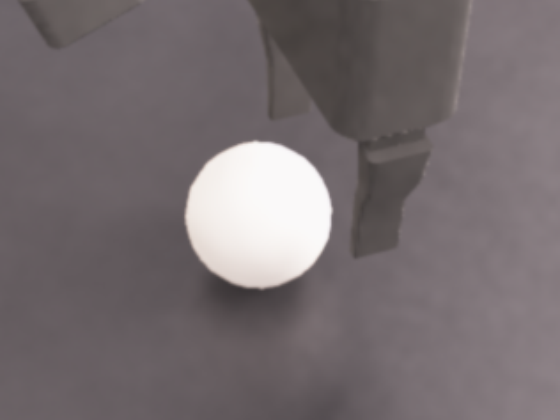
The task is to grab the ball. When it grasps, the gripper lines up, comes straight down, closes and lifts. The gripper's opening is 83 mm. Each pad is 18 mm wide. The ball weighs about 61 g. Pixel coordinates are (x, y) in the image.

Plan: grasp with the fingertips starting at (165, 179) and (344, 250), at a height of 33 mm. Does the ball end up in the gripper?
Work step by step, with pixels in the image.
Way in: clear.
The fingers overlap it by 25 mm from their tips.
Width at the pads: 57 mm
Once gripped, the pads press on it about 10° from head-on.
Weight: about 61 g
Center of mass: (258, 215), 5 mm horizontally from the middle of where it's gripped
The pads can hold that.
Answer: Yes
